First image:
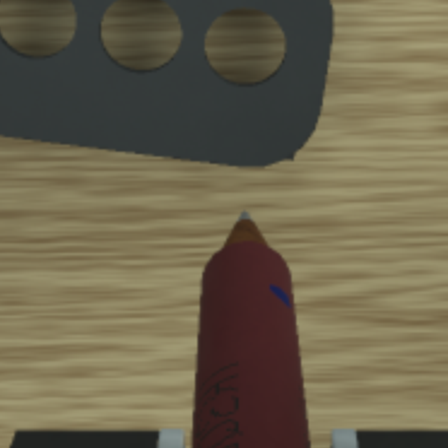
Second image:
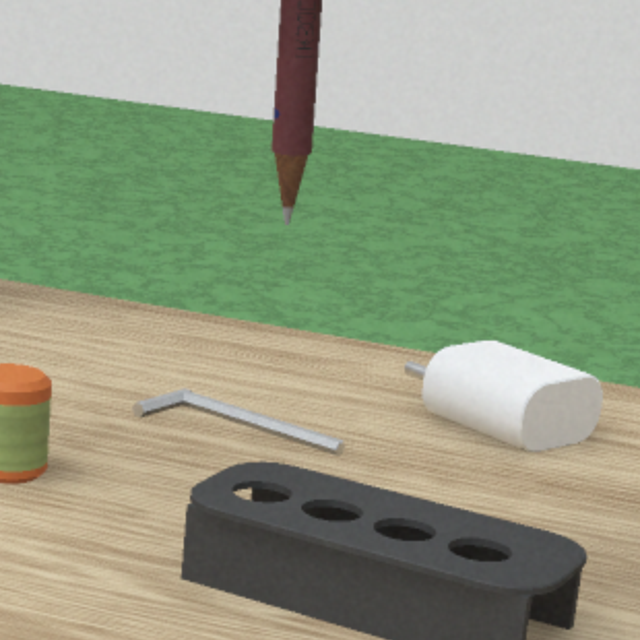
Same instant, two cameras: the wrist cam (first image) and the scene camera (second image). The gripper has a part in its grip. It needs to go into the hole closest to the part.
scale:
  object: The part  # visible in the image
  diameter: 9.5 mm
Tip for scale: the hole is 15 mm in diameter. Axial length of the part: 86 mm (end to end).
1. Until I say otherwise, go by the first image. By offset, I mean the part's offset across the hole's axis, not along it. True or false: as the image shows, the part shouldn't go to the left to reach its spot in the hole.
False
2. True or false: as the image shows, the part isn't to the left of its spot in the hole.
True
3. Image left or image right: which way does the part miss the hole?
Image right
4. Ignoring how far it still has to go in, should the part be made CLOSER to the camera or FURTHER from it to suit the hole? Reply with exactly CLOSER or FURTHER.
CLOSER
